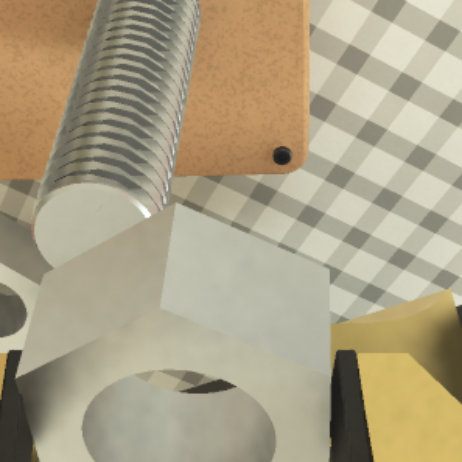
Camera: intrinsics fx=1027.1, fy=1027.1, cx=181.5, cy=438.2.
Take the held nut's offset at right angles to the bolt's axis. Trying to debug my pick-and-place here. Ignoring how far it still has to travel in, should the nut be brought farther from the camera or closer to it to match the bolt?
Farther
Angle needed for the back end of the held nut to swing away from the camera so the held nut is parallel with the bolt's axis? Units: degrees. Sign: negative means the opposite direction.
1
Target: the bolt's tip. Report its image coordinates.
(95, 239)
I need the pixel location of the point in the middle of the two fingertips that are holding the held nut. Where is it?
(181, 376)
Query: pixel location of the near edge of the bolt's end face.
(102, 189)
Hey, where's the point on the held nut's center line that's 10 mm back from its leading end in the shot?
(184, 392)
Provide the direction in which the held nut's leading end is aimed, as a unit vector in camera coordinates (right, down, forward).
[0.09, -0.75, 0.66]
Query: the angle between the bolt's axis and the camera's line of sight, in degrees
40
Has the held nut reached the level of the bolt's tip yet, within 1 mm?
no
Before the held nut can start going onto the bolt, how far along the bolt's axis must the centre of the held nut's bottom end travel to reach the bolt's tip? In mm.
31.2 mm
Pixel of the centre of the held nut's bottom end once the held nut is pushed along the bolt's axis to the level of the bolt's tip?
(212, 175)
